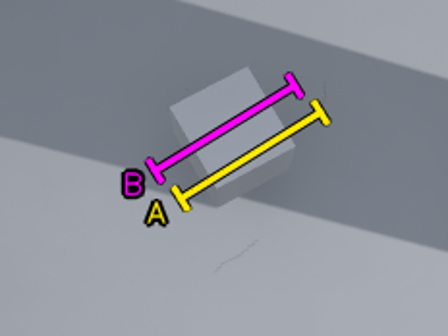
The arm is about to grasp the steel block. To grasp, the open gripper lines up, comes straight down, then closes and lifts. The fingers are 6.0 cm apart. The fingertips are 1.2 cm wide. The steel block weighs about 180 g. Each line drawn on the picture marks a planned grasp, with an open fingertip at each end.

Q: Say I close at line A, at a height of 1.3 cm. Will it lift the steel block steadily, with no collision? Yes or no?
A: Yes
